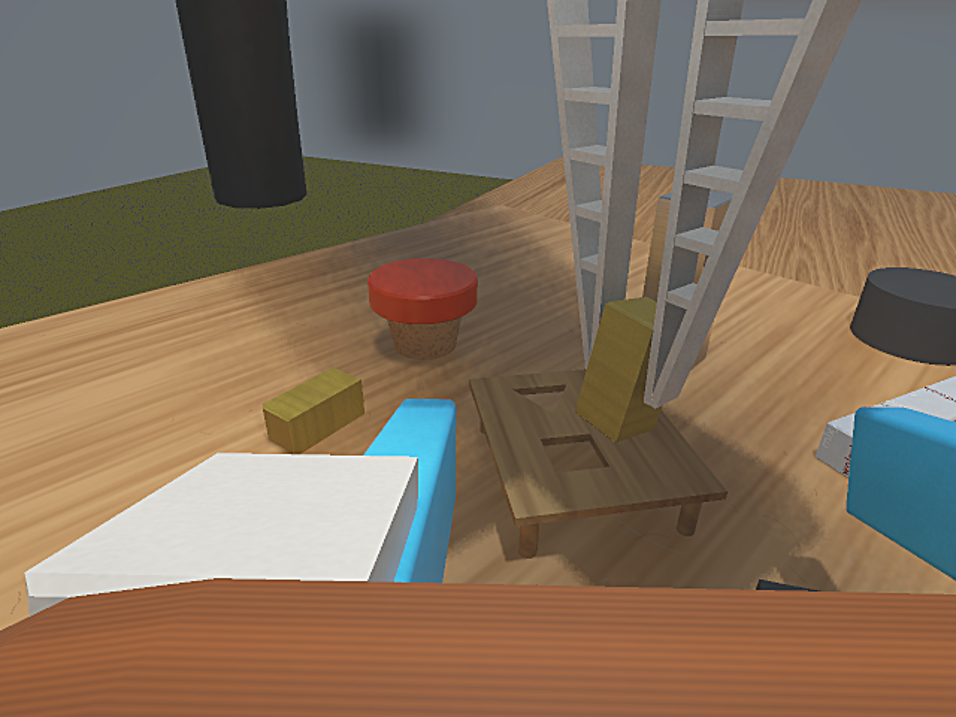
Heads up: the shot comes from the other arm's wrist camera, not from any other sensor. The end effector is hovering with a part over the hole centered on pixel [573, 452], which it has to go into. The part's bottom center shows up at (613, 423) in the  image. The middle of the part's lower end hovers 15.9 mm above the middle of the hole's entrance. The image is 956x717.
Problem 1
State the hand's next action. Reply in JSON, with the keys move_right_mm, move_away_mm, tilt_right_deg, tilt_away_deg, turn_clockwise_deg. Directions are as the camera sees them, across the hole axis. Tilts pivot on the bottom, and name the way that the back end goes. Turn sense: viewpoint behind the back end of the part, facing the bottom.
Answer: {"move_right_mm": -9.3, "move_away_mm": 6.1, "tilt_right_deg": -8, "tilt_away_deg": -3, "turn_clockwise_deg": 25}
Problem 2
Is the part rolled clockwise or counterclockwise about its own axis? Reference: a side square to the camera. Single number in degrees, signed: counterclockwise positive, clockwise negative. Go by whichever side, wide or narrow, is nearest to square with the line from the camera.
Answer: -33.9
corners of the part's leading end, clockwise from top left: (578, 415), (612, 405), (648, 431), (614, 442)
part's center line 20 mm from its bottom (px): (635, 354)
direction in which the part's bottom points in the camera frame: [-0.16, 0.88, 0.46]
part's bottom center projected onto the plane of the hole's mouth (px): (606, 471)
